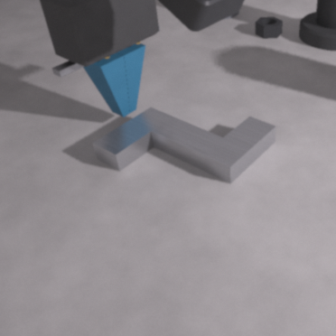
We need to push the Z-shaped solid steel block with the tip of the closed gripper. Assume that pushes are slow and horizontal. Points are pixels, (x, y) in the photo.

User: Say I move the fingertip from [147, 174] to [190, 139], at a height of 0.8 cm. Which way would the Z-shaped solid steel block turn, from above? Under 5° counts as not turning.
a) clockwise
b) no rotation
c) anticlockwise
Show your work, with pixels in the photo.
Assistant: In the photo, it goes mostly right.
The center of mass is at [187, 142].
The push's line passes through the center of mass.
Pushing right, through the center of mass, slides it with almost no turn.
Answer: b
